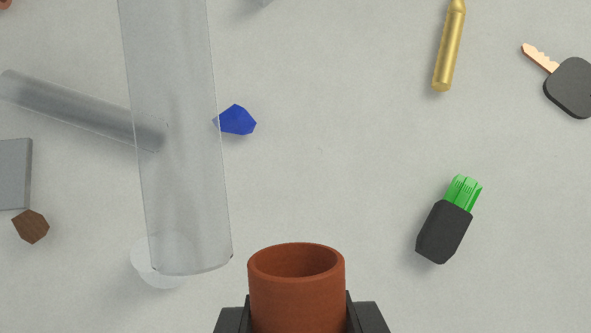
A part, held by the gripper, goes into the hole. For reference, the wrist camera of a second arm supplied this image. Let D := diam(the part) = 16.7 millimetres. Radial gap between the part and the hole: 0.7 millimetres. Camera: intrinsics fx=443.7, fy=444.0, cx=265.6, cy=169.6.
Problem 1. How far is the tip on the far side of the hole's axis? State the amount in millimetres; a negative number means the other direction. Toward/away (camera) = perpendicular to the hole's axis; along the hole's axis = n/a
-4
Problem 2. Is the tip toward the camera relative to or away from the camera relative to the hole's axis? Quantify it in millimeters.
toward, 4 mm
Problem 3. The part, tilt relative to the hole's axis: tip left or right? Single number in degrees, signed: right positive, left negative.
+1
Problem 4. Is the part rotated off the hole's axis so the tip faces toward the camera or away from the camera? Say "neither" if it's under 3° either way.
toward
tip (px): [193, 263]
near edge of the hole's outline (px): [301, 277]
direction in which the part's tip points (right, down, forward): [0.10, 0.99, 0.10]
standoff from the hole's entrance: 3 mm
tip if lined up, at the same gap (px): [294, 247]
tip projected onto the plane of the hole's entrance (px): [194, 275]
